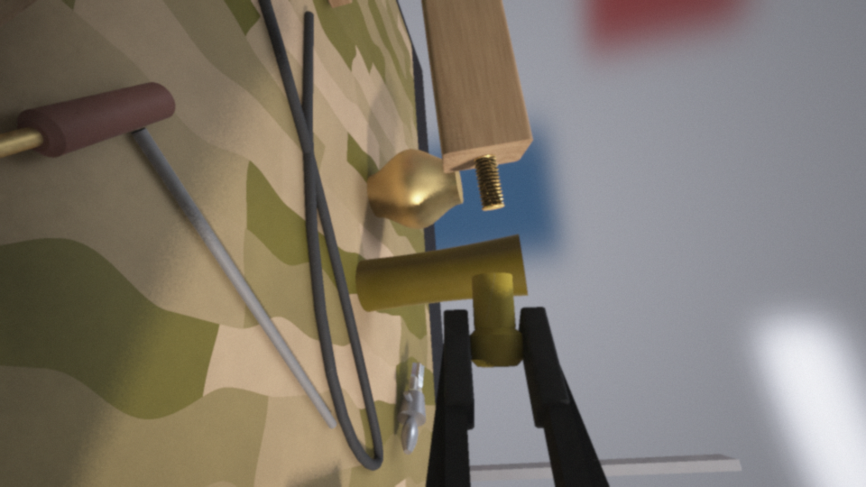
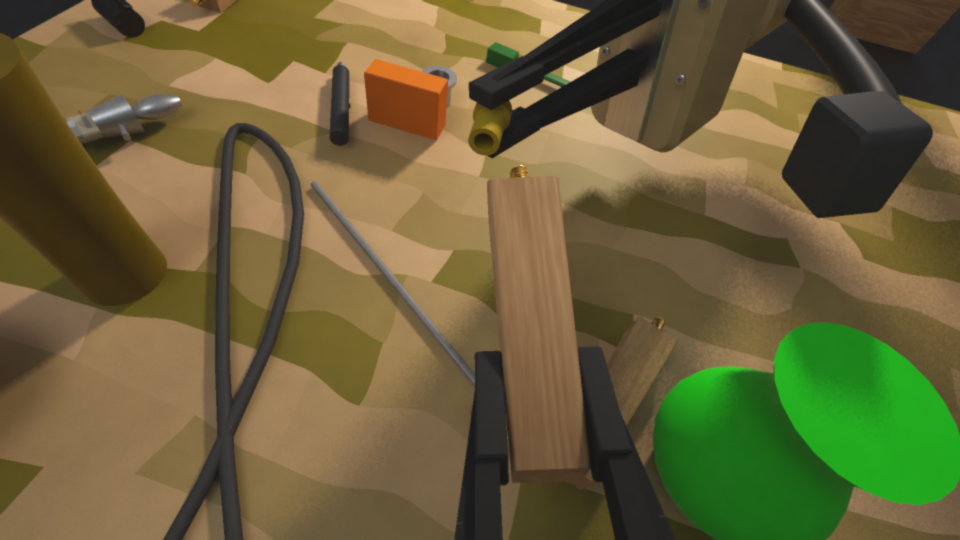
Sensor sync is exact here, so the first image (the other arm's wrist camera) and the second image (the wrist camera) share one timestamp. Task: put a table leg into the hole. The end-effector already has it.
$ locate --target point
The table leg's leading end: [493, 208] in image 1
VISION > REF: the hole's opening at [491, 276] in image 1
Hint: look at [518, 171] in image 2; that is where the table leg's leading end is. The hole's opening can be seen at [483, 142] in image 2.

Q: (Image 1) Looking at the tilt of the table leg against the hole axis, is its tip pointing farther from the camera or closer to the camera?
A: farther
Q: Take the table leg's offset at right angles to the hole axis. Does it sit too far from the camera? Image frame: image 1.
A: No.
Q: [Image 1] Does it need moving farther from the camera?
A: Yes.
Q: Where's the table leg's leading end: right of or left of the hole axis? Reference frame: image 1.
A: right
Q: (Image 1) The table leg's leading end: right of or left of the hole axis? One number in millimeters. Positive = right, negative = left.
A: +1.6
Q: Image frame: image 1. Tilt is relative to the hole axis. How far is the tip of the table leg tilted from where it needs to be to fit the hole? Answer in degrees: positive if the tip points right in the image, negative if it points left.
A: +6.0°
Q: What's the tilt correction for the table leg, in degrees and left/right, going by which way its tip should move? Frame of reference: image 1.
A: 6.0° left
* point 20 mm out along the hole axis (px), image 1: [487, 208]
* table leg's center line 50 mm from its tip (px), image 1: [460, 19]
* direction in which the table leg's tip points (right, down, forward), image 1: [0.16, 0.99, -0.05]
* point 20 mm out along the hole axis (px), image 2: [472, 177]
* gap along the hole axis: 15.0 mm
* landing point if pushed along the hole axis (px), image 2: [524, 144]
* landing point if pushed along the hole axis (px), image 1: [497, 266]
